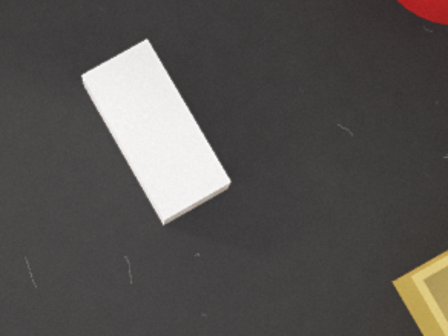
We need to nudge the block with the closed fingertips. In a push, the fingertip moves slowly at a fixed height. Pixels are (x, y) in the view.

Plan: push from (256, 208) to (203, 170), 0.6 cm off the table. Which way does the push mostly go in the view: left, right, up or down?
left

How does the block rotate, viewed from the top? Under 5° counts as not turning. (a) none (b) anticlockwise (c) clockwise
a
